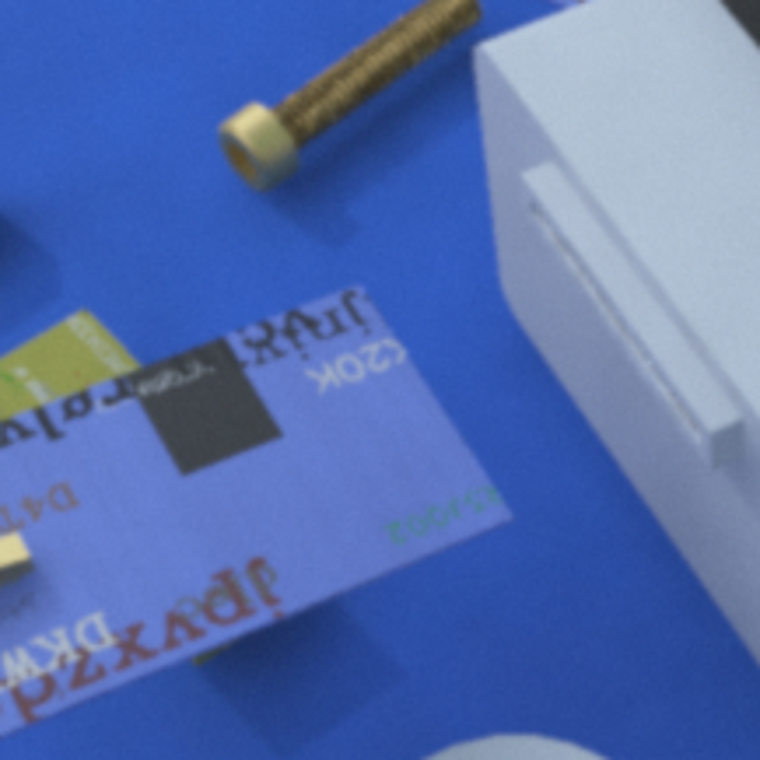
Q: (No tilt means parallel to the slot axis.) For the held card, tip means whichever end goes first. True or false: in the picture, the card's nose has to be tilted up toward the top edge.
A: True

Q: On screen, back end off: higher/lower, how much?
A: Higher, 2°

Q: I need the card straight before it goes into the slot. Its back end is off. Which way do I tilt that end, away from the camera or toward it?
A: Away from the camera.
